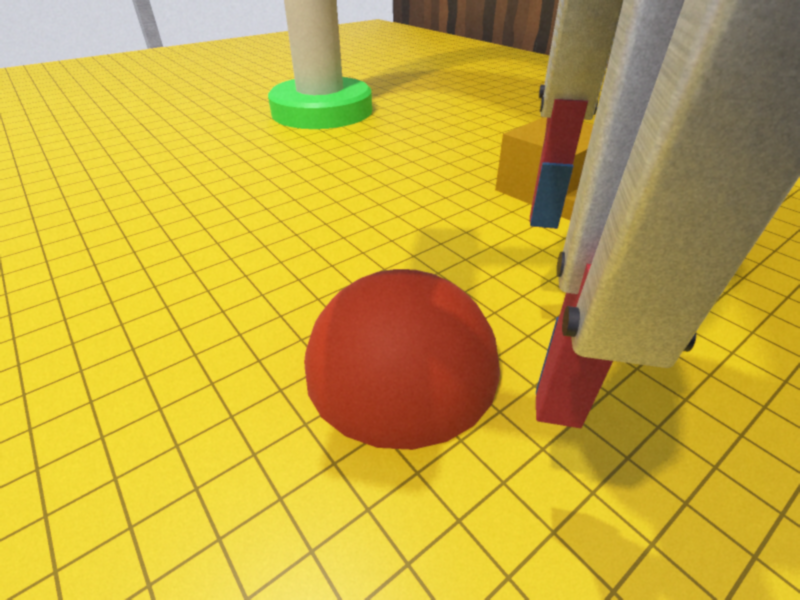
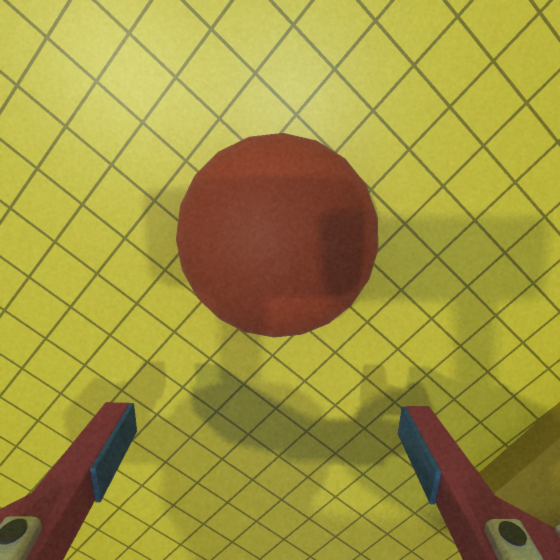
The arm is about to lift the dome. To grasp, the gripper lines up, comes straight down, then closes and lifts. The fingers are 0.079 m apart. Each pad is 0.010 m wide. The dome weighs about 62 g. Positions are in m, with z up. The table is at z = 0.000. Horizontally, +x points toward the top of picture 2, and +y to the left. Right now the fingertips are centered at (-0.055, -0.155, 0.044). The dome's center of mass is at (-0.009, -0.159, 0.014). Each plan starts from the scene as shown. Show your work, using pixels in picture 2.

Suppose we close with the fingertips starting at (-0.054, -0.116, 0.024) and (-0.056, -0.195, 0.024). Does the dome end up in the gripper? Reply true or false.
Open fingertips: (156, 379) and (380, 382)
Their height above the table: 0.024 m
Way in: clear.
Between the pads: nothing. They close 0.013 m to the side of it.
Answer: false

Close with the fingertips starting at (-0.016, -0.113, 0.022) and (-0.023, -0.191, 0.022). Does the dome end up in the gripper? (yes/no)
Open fingertips: (136, 272) and (377, 291)
Their height above the table: 0.022 m
Way in: clear.
The fingers overlap it by 0.014 m from their tips.
They meet a corner or a slope.
That's too steep for friction to hold.
Answer: no
